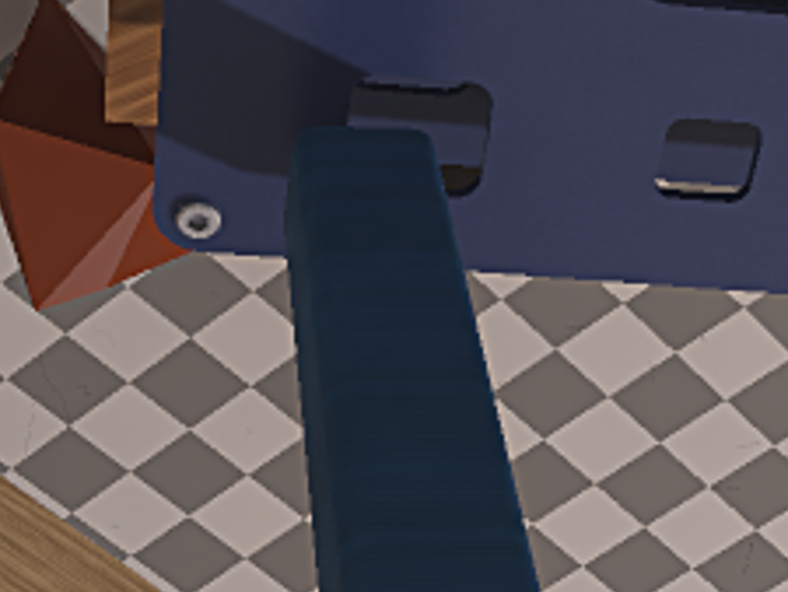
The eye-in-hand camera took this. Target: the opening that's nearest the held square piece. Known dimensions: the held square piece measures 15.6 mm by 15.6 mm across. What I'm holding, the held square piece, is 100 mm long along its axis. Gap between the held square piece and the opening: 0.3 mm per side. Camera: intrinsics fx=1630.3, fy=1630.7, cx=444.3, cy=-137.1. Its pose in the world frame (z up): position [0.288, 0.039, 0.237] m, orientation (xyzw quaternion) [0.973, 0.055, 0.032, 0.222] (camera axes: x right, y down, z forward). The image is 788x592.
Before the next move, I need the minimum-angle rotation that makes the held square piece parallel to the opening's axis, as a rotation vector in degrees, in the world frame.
[0, -6, 0]
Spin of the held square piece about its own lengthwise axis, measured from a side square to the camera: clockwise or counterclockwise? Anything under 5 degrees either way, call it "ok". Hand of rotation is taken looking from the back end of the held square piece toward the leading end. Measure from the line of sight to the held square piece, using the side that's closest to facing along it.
Clockwise
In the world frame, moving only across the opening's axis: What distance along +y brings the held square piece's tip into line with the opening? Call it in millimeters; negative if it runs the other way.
1.7
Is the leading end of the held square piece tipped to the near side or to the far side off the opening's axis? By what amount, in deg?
Near side, 1 degree
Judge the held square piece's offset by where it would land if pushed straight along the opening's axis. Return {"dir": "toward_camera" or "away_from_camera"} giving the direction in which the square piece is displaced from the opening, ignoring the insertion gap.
{"dir": "away_from_camera"}
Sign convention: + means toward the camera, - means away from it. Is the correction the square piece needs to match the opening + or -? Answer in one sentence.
The correction is +.
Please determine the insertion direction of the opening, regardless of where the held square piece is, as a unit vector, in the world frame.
[0.00, 0.00, -1.00]
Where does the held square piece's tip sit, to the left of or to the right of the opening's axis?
Left
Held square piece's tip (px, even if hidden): [358, 183]
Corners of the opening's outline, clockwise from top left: [353, 72], [496, 84], [478, 200], [340, 189]
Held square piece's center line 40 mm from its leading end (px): [403, 461]
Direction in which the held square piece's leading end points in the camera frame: [-0.15, -0.44, 0.88]
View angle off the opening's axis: 35 degrees
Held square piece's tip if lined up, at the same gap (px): [418, 176]
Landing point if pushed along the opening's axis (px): [358, 145]
